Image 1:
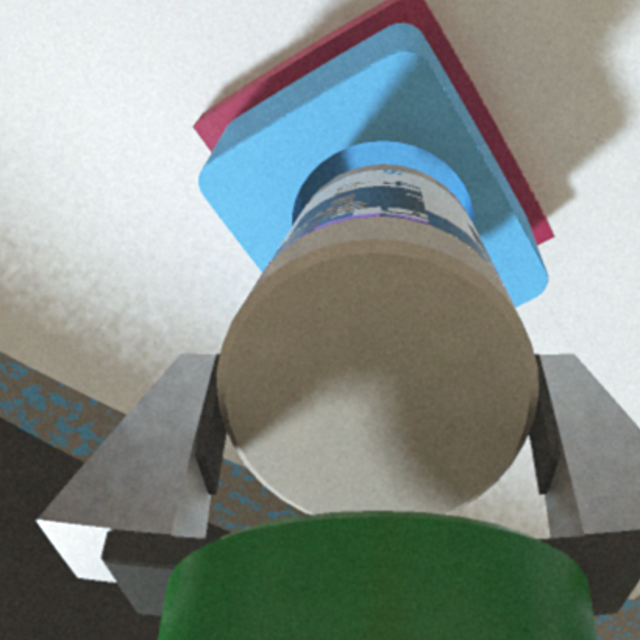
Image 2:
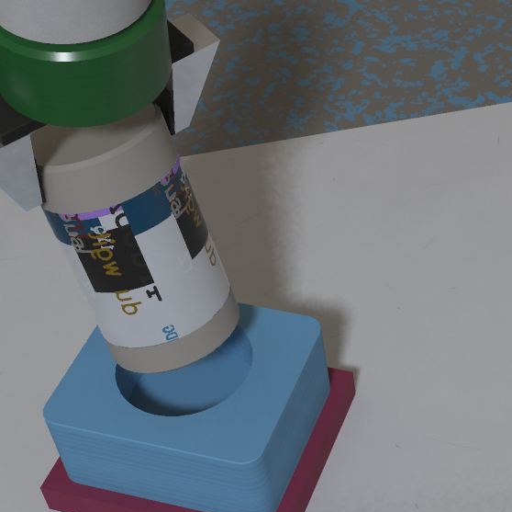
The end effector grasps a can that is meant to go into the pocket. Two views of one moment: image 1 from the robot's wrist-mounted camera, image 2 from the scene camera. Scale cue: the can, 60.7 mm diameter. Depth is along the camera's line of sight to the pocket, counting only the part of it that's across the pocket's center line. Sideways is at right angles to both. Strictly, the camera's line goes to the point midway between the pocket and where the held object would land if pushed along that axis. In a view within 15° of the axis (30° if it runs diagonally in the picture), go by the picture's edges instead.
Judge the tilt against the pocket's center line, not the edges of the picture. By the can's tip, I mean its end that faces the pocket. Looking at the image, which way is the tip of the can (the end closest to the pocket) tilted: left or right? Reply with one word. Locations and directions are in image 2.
right
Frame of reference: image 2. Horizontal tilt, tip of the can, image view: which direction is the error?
Right
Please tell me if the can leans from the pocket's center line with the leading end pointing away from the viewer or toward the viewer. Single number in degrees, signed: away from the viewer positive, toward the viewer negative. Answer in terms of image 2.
-14
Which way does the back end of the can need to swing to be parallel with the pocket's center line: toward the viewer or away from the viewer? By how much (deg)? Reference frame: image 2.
14 degrees toward
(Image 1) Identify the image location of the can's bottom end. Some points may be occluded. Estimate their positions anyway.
(384, 255)
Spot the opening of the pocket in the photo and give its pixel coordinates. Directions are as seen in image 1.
(382, 227)
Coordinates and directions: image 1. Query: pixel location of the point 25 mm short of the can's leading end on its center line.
(383, 276)
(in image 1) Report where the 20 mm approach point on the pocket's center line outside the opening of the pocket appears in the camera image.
(382, 255)
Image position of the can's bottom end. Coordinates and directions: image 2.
(177, 333)
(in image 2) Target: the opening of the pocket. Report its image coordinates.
(184, 362)
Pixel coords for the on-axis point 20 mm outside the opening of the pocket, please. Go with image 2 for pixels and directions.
(176, 334)
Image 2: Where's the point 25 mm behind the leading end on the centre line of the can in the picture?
(158, 290)
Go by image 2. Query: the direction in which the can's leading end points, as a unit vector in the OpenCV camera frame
[0.21, 0.81, 0.55]
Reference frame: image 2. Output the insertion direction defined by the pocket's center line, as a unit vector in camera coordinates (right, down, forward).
[0.02, 0.71, 0.70]
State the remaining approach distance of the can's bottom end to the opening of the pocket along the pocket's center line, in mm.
20.0 mm
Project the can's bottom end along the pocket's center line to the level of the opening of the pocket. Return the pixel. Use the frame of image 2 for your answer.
(185, 361)
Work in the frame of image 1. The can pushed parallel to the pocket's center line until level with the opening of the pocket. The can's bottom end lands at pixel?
(384, 227)
